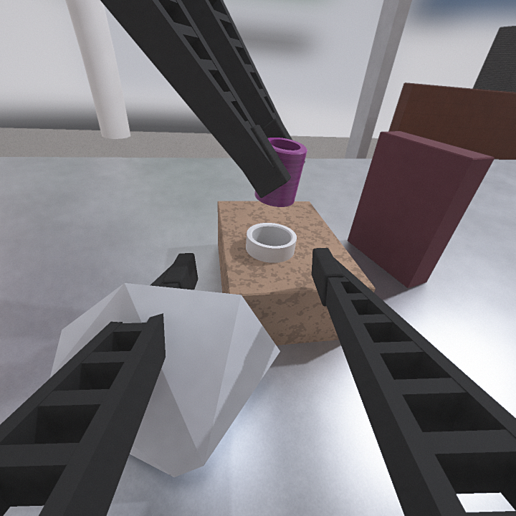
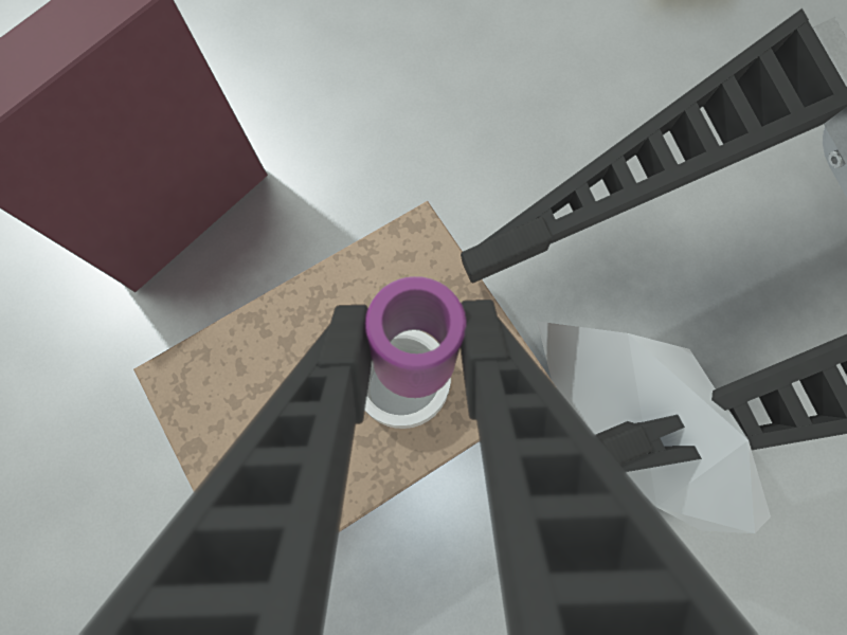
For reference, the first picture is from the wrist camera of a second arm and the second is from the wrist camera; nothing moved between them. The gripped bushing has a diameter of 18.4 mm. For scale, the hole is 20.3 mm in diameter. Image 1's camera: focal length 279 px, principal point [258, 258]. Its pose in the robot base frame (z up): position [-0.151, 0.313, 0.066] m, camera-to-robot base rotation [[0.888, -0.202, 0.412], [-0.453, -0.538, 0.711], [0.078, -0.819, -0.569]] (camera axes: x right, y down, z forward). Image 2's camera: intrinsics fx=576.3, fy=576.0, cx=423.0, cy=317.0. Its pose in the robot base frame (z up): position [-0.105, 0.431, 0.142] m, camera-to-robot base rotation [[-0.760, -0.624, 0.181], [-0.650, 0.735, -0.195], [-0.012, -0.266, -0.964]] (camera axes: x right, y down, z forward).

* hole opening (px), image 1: [271, 234]
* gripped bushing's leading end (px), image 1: [274, 196]
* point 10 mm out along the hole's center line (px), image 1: [273, 216]
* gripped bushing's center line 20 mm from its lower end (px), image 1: [283, 152]
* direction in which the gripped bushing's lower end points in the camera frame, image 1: [-0.15, 0.77, 0.62]
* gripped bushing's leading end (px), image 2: [414, 357]
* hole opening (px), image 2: [401, 375]
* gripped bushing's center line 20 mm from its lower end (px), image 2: [415, 326]
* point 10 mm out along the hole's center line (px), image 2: [399, 368]
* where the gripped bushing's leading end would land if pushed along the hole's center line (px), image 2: [416, 374]
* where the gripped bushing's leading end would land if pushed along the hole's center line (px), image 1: [269, 238]

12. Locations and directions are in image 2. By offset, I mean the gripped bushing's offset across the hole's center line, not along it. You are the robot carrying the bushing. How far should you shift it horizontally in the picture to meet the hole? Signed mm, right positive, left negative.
-3.9 mm

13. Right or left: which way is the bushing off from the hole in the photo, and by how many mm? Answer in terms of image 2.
Right, 3.9 mm

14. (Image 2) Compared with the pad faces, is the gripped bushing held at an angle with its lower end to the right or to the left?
left

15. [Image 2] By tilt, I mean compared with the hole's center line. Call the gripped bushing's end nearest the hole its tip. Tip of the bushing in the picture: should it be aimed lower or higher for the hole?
higher

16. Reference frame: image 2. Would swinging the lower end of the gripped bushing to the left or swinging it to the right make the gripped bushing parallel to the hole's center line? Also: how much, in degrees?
right, 2 degrees

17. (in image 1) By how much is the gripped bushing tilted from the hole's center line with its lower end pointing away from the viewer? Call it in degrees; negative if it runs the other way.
+4

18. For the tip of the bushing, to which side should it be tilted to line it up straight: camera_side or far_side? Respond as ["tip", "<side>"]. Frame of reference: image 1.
["tip", "camera_side"]
